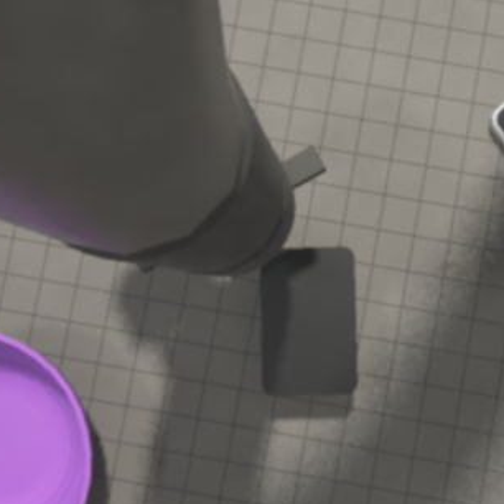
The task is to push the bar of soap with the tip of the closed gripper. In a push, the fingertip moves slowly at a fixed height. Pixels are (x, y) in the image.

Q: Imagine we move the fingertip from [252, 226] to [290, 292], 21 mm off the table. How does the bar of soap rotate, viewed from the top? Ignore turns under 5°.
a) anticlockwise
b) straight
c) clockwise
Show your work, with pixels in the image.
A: In the image, it goes mostly down.
The center of mass is at [310, 319].
The push's line passes through the center of mass.
Pushing down, through the center of mass, slides it with almost no turn.
Answer: b
